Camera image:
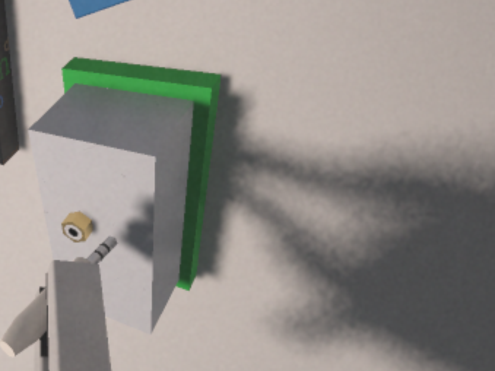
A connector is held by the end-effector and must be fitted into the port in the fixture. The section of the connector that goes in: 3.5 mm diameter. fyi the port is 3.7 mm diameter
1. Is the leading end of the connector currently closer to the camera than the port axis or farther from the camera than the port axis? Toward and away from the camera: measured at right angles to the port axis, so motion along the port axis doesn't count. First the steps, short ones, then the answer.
Tip at (113, 239), port at (73, 232)
Gap along the axis ≈ 1.7 mm
Pushed straight in, it lands at (115, 236)
Its miss has a component of 21.0 px closer to the camera
Scale that way ≈ 1.95 px/mm
Offset = 21.0 / 1.95 = 10.8 mm
Answer: Closer
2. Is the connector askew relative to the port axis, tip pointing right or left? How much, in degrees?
Right, 8°
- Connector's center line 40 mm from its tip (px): (25, 330)
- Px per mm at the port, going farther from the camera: 1.8
